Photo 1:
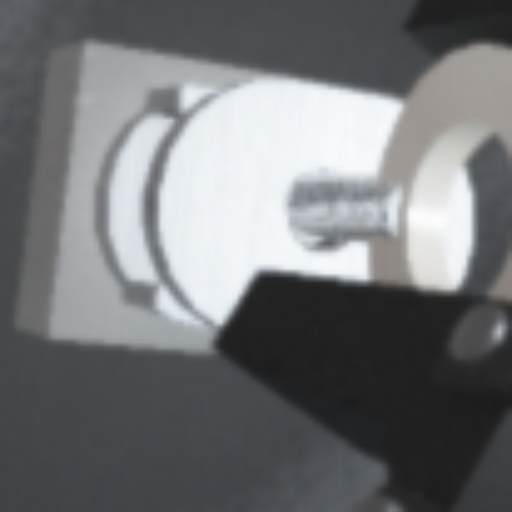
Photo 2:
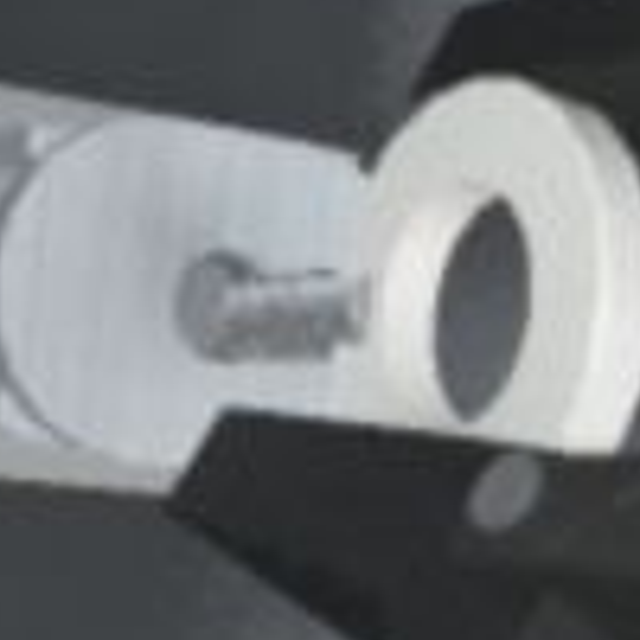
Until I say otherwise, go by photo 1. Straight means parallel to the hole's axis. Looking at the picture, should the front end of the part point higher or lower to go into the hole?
lower

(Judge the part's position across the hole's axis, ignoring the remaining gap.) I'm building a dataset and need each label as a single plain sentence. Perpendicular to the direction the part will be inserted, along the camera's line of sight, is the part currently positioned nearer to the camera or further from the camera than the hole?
It is positioned nearer to the camera.

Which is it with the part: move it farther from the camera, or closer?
Move it farther from the camera, 2.3 mm.

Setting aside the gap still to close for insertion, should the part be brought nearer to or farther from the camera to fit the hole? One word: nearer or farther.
farther

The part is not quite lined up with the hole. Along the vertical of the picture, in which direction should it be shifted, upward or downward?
Downward
